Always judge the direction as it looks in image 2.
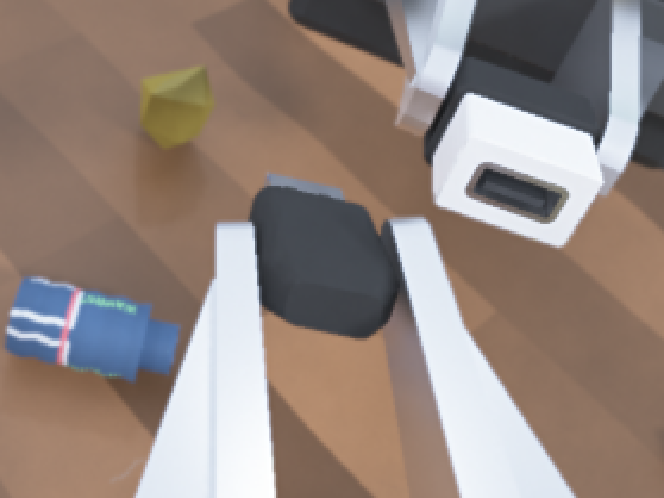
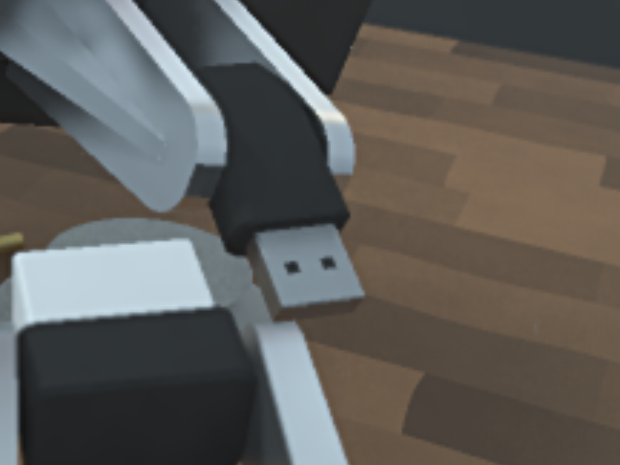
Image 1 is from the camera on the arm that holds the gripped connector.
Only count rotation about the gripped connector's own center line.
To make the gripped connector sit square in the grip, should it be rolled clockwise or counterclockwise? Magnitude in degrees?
clockwise, 14 degrees
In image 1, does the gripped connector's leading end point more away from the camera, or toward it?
away
